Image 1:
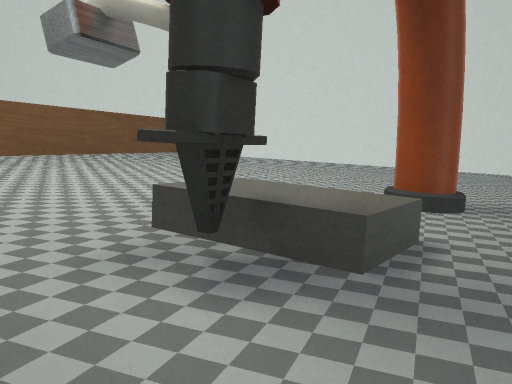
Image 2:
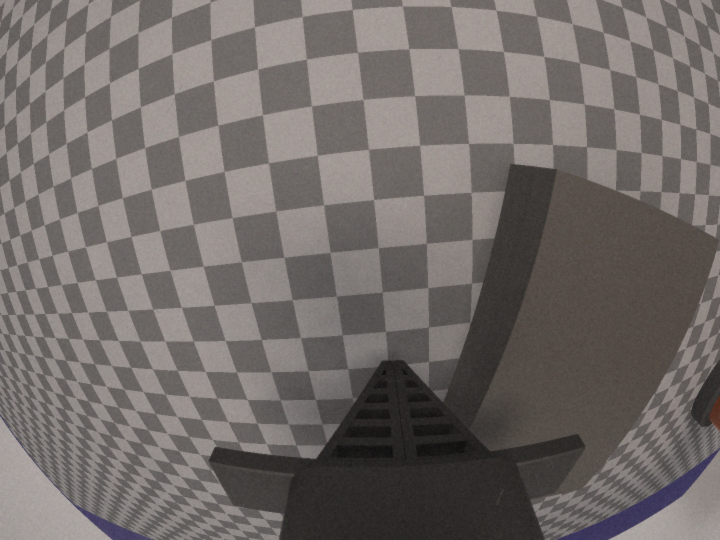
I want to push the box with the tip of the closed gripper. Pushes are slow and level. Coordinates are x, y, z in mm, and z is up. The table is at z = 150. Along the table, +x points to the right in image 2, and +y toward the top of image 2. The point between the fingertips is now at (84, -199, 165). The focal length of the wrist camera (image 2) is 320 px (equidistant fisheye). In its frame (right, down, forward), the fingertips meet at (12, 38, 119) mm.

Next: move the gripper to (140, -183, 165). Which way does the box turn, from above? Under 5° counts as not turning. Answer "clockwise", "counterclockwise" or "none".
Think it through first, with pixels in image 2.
The push goes from (392, 369) to (532, 328).
In image 2, it goes mostly right.
The center of mass is at (572, 377).
The push's line passes above the center of mass.
Pushing right, above the center of mass, turns it clockwise.
Answer: clockwise

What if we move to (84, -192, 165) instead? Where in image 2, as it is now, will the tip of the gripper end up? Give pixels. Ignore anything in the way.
(393, 353)

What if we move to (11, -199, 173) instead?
(206, 372)
